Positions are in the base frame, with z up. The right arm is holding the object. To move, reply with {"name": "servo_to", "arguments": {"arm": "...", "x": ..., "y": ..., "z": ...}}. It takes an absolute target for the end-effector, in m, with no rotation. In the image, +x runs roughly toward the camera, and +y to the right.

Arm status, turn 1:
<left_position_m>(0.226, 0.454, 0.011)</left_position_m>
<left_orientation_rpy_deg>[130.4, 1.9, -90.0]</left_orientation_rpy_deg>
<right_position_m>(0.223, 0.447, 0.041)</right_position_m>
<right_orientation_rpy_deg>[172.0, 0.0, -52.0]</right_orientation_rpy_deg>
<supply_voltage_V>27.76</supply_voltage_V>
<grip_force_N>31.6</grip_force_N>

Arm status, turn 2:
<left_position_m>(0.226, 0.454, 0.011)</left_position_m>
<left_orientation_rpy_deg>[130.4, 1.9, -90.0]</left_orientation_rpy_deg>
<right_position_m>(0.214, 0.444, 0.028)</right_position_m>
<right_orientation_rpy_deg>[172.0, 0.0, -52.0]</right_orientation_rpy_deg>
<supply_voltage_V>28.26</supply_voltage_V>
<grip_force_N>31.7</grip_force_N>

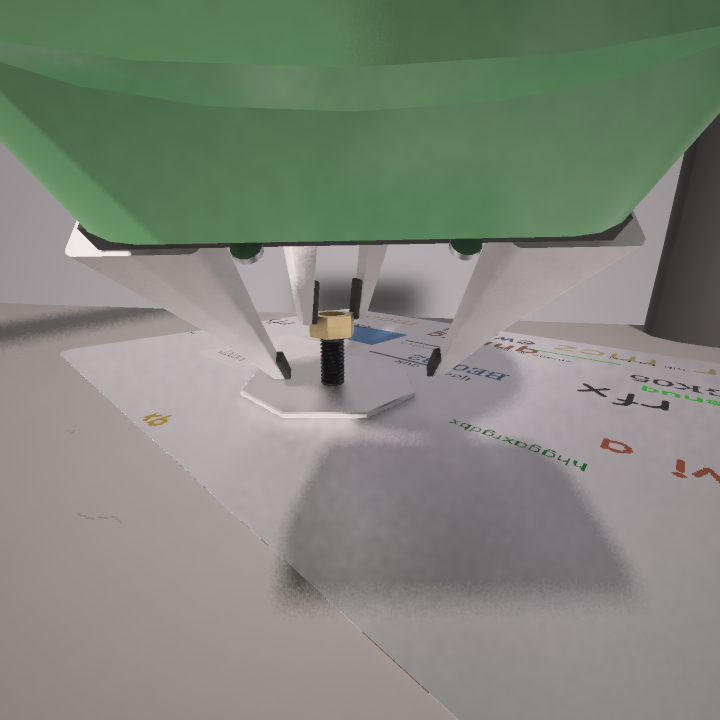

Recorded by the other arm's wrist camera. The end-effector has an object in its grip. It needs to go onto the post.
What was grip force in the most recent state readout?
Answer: 31.7 N
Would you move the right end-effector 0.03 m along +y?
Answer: {"name": "servo_to", "arguments": {"arm": "right", "x": 0.214, "y": 0.474, "z": 0.028}}
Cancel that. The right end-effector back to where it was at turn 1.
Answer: {"name": "servo_to", "arguments": {"arm": "right", "x": 0.223, "y": 0.447, "z": 0.041}}
